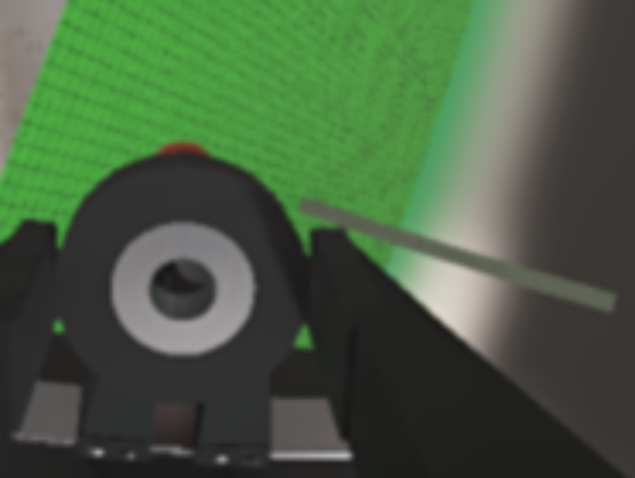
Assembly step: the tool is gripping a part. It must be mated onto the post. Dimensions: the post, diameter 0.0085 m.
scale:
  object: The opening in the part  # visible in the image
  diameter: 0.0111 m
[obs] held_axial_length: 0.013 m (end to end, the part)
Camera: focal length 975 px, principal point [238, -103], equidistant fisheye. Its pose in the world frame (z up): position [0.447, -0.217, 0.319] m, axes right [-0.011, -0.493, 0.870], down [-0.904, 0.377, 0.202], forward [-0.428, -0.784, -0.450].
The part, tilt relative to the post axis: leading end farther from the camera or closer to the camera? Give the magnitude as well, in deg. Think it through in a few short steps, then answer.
Leading end at [180, 265]
10 mm back along its center line: [182, 283]
If it were straight, that would be at [184, 286]
The difference has a component of 3.3 px closer to the camera
At about 5.55 px/mm, that's 3.3 / 5.55 = 0.6 mm
Its back end leans asin(0.6 / 10) = 3° that way, so its leading end points farther from the camera
Answer: 3° farther

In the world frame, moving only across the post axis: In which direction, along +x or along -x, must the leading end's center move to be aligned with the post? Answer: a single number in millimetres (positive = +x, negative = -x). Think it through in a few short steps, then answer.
Move right ≈ 3.7 mm, along [0.09, -0.63, 0.77]
Move farther from the camera ≈ 0.3 mm, along [-0.89, 0.29, 0.34]
x: 3.7 × 0.09 + 0.3 × -0.89 = 0.1 mm
Answer: 0.1

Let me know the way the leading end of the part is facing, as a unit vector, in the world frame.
[-0.49, -0.71, -0.50]

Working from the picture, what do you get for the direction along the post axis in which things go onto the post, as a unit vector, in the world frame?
[-0.44, -0.72, -0.54]
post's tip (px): [201, 261]
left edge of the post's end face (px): [177, 265]
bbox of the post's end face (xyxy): [177, 238, 225, 283]
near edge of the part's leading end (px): [159, 152]
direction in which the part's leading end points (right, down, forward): [-0.08, 0.07, 0.99]
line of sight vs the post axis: 21°
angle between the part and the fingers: 4°
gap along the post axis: 1.4 mm
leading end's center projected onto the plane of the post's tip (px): [180, 263]
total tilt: 4°
